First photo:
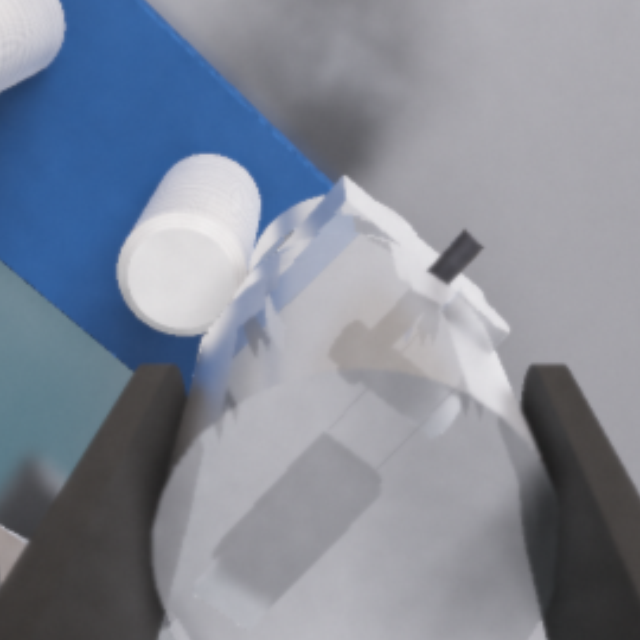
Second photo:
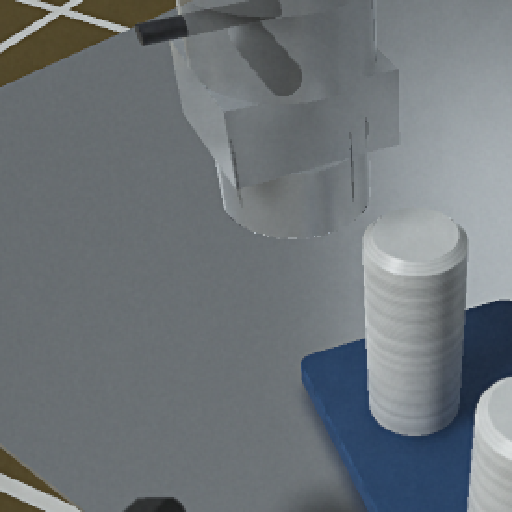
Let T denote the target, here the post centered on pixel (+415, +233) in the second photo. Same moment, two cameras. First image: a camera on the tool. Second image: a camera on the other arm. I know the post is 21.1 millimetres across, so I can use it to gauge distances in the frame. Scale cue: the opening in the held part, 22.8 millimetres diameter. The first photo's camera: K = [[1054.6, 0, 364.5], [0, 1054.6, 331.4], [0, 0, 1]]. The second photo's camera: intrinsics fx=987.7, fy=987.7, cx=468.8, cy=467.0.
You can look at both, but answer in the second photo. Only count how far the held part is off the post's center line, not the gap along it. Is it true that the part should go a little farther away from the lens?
No
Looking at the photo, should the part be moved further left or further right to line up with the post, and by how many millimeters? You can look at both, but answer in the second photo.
Further right, 22.9 mm
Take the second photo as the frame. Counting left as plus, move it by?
-22.9 mm
